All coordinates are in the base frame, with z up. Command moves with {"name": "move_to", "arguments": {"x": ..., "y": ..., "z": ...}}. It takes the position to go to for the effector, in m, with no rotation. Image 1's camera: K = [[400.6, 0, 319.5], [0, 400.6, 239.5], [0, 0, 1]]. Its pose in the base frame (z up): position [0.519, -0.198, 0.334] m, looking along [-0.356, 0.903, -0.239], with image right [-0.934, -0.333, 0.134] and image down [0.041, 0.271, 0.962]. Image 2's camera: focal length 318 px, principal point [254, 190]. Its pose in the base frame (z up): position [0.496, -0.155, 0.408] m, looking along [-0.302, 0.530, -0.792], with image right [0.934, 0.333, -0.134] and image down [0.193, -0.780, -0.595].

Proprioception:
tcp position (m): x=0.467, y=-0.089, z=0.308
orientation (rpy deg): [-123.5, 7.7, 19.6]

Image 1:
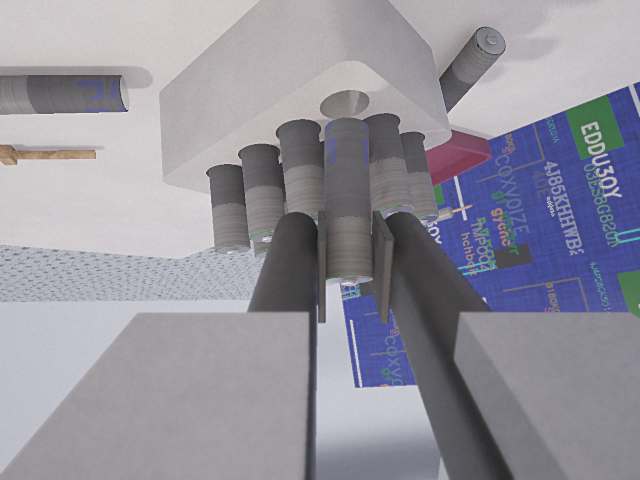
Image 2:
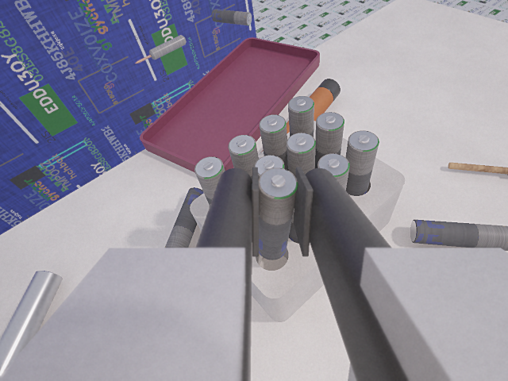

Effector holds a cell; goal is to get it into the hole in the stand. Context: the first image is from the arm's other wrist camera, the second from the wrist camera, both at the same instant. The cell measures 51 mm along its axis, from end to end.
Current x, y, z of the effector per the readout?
x=0.467, y=-0.089, z=0.308

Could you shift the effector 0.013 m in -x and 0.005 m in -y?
{"name": "move_to", "arguments": {"x": 0.454, "y": -0.094, "z": 0.308}}

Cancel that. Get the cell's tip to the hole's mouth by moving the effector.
{"name": "move_to", "arguments": {"x": 0.467, "y": -0.090, "z": 0.300}}
